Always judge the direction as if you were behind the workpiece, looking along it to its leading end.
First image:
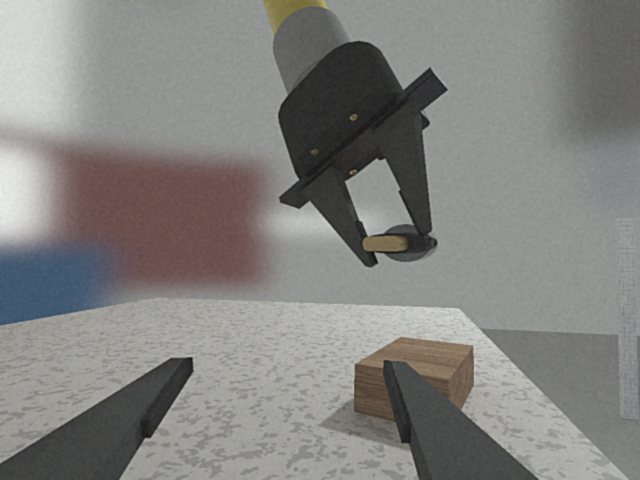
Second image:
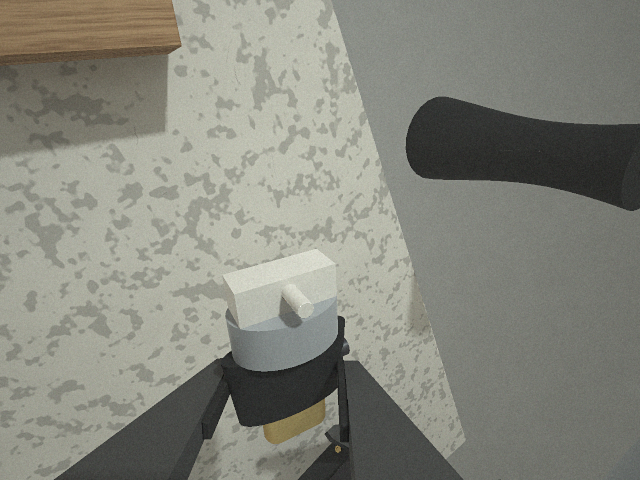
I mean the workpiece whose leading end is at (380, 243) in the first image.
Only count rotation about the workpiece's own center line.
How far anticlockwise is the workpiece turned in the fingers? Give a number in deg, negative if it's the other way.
29
